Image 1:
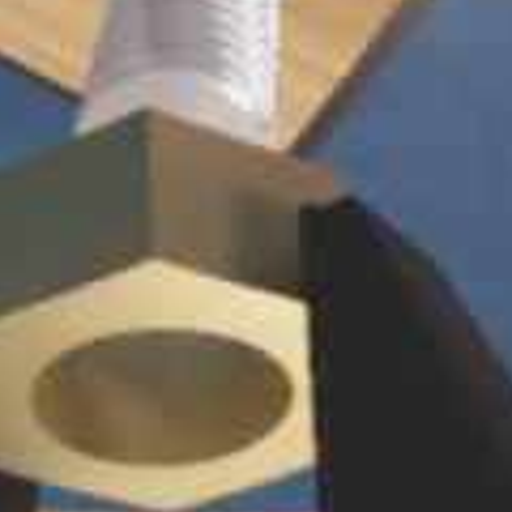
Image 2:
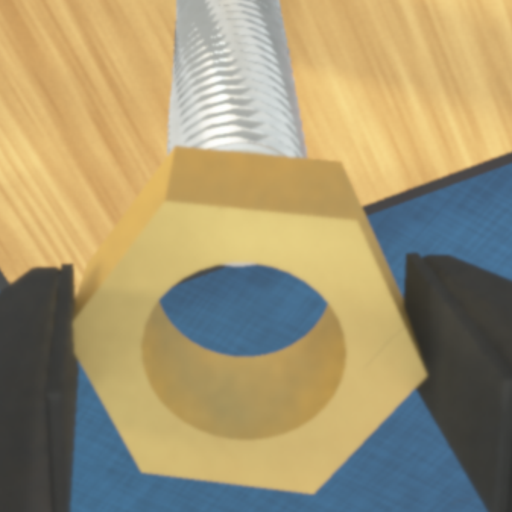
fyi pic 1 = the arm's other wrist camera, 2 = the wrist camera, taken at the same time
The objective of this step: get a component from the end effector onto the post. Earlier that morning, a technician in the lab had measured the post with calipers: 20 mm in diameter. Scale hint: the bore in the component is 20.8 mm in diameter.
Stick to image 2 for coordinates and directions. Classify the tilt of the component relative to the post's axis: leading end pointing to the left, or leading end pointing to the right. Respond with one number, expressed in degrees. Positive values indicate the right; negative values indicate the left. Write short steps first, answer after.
Leading end at (242, 279)
10 mm back along its center line: (242, 321)
If it were straight, that would be at (245, 334)
The difference has a component of 2.2 px to the left
At about 9.26 px/mm, that's 2.2 / 9.26 = 0.2 mm
Its back end leans asin(0.2 / 10) = 1° that way, so its leading end points to the right
Answer: 1
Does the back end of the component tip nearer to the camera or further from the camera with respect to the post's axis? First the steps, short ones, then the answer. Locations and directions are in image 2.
If it were straight, the component would be seen about 37° from end-on
It's seen about 26° from end-on
Its back end leans 37 - 26 = 11° nearer to the camera, so its leading end points further from the camera
Answer: Nearer
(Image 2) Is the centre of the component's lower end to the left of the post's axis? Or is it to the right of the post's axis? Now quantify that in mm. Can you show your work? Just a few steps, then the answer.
Leading end at (242, 279), post at (238, 209)
Gap along the axis ≈ 15.5 mm
Pushed straight on, it lands at (238, 209)
Its miss has a component of 0.1 px to the left
Scale that way ≈ 7.72 px/mm
Offset = 0.1 / 7.72 = 0.0 mm
Answer: 0.0 mm
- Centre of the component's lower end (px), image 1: (155, 250)
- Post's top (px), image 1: (170, 148)
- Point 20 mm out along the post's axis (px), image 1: (149, 283)
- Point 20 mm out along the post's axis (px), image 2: (243, 303)
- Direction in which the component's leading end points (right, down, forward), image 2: [0.12, -0.35, 0.93]
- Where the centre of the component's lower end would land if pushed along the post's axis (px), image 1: (171, 148)
